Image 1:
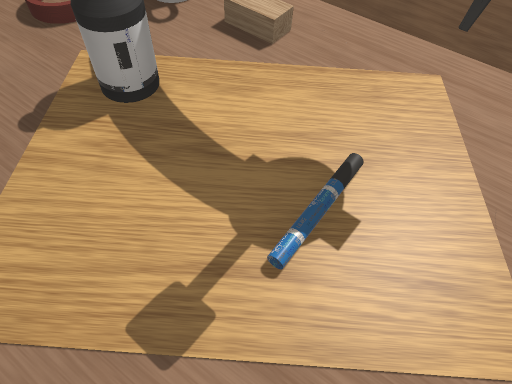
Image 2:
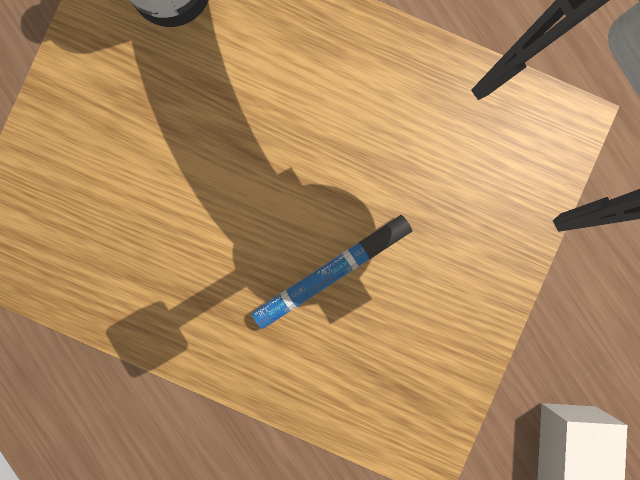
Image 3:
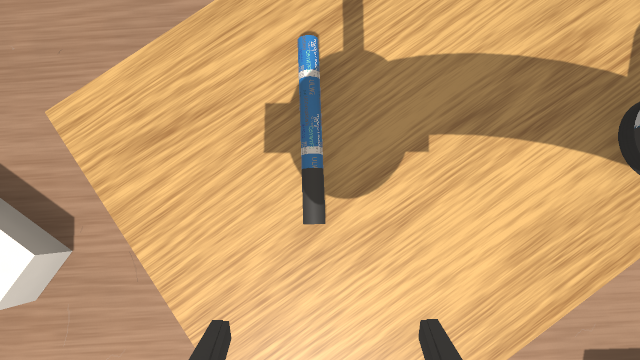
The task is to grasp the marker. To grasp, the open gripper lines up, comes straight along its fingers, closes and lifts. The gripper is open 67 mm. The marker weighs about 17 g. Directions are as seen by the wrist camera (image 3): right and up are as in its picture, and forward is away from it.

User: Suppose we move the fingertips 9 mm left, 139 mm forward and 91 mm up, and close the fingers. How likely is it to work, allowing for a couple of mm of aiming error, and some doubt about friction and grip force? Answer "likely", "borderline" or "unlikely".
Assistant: borderline

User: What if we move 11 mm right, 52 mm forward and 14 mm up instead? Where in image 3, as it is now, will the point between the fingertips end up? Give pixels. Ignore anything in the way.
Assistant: (346, 258)
